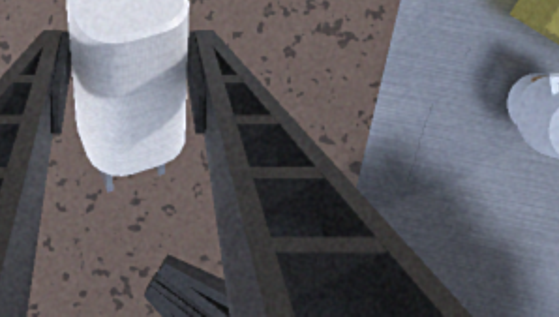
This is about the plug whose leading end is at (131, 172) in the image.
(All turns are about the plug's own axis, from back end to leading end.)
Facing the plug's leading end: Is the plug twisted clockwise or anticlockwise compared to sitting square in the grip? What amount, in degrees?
20° clockwise
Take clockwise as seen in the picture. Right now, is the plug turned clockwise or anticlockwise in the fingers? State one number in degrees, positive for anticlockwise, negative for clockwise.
+20
